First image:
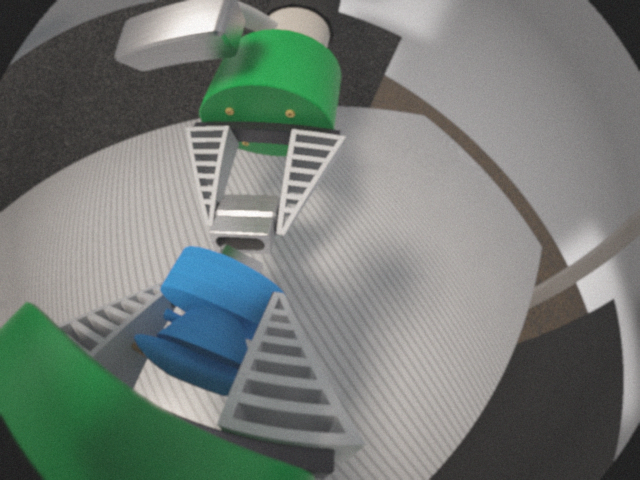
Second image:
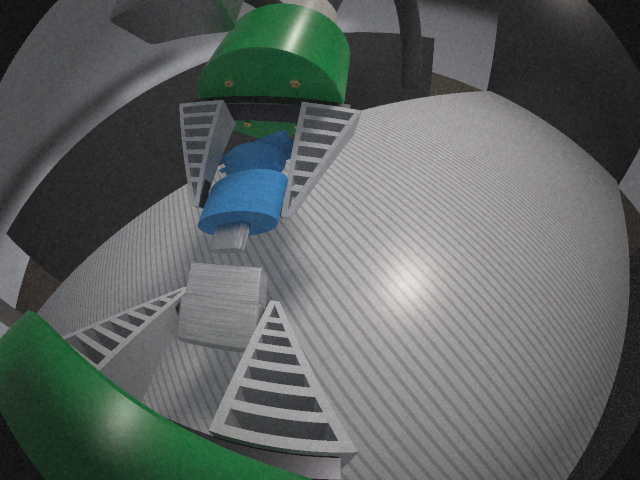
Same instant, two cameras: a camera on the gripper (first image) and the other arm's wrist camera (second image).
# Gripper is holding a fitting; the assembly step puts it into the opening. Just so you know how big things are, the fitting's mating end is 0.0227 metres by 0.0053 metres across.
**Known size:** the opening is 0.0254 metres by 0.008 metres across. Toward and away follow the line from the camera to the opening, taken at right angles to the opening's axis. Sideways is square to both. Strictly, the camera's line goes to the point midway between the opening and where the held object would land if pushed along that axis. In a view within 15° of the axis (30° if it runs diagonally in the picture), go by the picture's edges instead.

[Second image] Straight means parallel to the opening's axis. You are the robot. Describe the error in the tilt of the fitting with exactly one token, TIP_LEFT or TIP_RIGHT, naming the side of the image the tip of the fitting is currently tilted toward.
TIP_LEFT
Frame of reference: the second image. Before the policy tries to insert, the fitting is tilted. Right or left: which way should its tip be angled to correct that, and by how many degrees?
Right, 4 degrees
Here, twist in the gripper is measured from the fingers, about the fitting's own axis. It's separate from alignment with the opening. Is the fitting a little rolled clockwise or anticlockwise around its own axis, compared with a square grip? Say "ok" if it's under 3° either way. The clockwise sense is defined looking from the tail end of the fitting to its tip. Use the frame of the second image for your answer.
clockwise
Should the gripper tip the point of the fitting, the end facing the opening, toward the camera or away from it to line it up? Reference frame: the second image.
Toward the camera
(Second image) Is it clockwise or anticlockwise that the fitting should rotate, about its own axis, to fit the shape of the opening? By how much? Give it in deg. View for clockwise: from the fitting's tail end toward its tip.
30° anticlockwise
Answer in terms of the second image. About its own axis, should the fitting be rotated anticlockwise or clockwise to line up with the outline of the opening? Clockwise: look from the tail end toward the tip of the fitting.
anticlockwise
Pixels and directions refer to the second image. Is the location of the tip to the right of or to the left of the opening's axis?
left
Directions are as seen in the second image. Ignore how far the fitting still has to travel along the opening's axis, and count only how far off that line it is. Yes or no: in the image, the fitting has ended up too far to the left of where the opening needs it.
Yes
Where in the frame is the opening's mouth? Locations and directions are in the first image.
(239, 243)
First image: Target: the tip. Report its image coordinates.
(242, 256)
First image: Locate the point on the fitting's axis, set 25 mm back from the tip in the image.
(224, 299)
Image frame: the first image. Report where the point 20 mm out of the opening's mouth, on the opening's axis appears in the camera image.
(229, 275)
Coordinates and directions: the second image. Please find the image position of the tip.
(225, 251)
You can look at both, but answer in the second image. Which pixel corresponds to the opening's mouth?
(229, 269)
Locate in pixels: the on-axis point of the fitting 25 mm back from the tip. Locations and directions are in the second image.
(239, 202)
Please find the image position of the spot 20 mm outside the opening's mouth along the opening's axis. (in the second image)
(237, 228)
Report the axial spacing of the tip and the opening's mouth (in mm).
8.4
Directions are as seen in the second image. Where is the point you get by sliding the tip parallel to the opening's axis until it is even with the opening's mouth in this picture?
(221, 269)
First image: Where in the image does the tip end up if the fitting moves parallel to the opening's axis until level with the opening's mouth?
(246, 243)
